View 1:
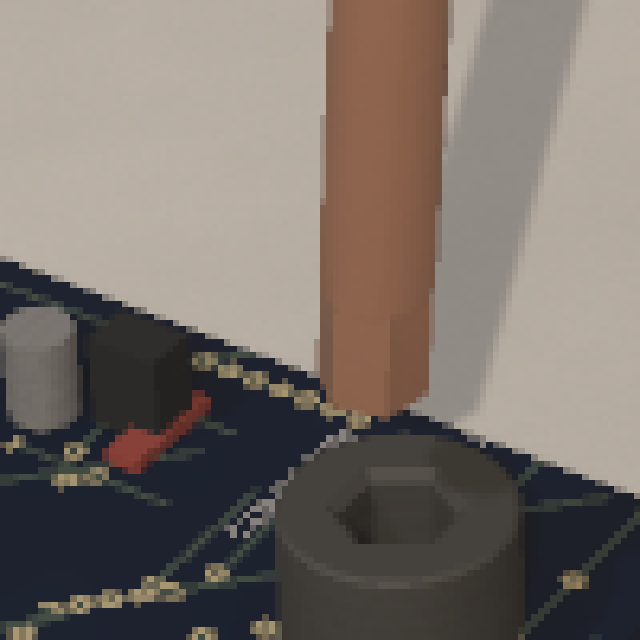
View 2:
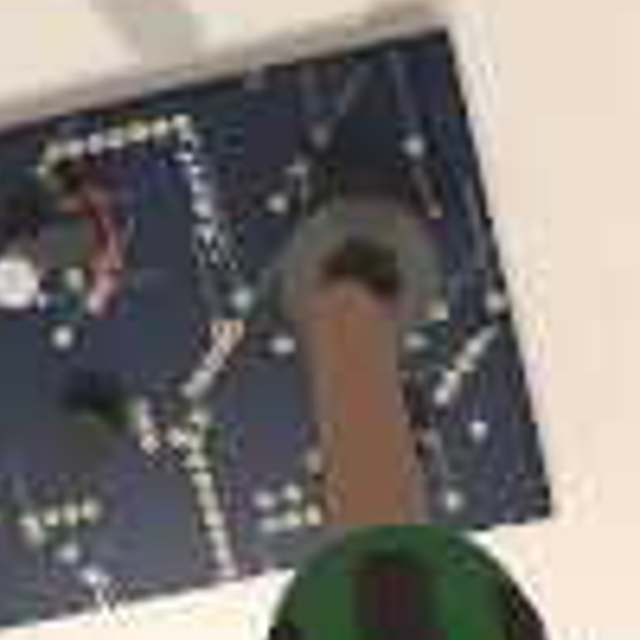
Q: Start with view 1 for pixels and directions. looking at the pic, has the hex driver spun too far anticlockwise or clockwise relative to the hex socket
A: clockwise
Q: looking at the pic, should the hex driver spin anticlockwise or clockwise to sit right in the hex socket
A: anticlockwise
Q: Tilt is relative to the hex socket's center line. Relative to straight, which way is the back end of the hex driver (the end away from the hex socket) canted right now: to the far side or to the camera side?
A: Camera side
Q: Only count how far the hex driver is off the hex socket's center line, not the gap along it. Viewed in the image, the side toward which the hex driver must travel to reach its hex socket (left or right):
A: Right
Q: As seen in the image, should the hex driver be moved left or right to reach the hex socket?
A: Right
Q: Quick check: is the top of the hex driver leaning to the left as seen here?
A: No.
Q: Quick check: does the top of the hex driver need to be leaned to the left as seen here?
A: Yes.
